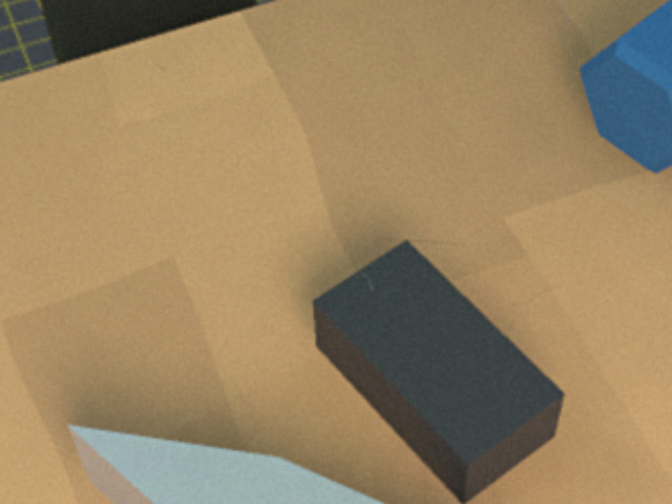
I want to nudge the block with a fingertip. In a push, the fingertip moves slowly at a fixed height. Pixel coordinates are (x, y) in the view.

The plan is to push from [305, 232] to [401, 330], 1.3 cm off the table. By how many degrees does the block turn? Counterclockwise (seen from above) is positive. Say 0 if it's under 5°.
0
